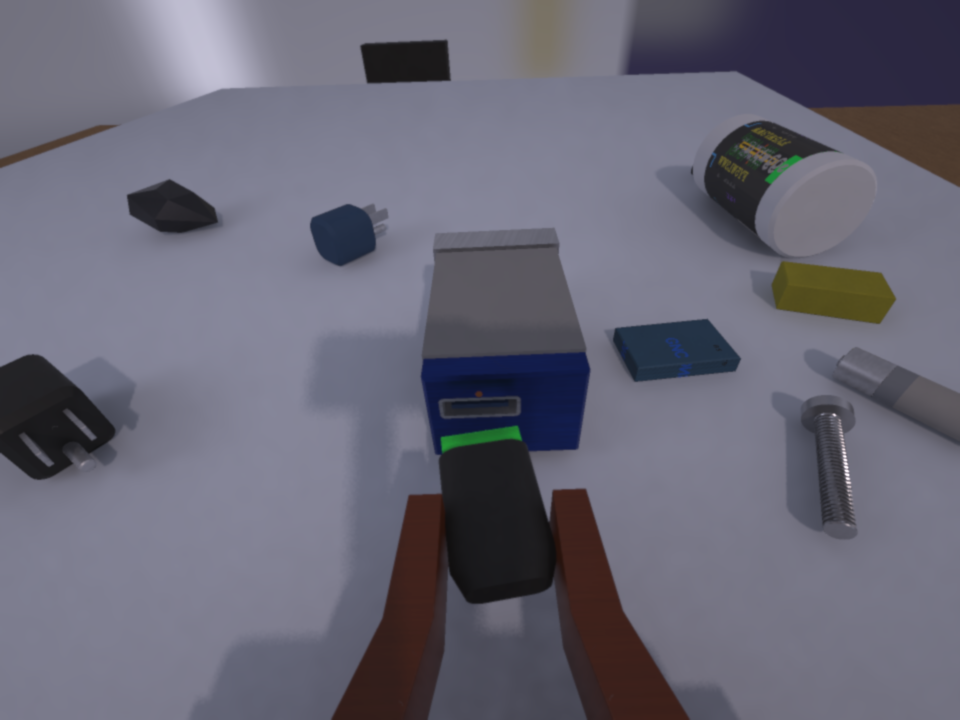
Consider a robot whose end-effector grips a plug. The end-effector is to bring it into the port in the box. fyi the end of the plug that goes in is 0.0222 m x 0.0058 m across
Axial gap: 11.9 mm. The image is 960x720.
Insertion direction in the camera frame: [-0.01, -0.65, 0.76]
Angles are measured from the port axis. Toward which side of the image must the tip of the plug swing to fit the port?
Right
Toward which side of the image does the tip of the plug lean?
Left
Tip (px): [479, 437]
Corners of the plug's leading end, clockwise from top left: [440, 436], [517, 425], [517, 438], [442, 449]
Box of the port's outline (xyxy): [441, 398, 517, 416]
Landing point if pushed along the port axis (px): [479, 407]
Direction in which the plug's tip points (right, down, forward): [-0.15, -0.65, 0.74]
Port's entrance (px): [480, 407]
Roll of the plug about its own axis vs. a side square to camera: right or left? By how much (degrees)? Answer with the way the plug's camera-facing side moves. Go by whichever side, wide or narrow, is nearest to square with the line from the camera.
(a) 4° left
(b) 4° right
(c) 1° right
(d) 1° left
b
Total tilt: 8°
